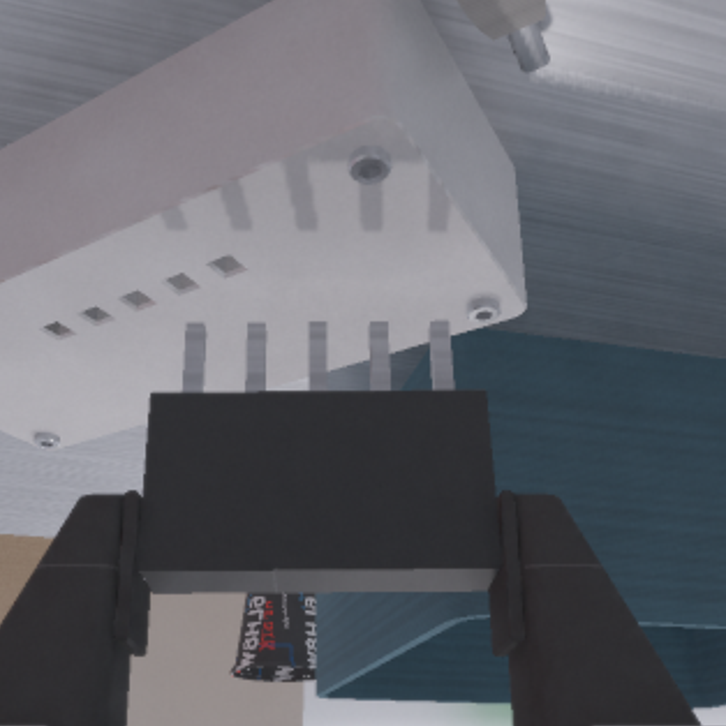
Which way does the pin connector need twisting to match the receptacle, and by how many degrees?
Counterclockwise, 31°
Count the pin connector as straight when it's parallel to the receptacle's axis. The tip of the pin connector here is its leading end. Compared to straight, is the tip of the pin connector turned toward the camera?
No
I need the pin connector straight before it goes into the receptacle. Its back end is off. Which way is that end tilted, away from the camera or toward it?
Toward the camera.
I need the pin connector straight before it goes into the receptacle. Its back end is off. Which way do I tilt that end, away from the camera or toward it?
Away from the camera.
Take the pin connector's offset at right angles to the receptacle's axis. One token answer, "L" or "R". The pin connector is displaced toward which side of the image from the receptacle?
R
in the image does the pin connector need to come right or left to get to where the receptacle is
left
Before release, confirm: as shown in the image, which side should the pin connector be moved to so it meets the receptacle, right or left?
Left
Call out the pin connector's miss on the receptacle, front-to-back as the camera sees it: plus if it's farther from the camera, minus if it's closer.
-10.4 mm
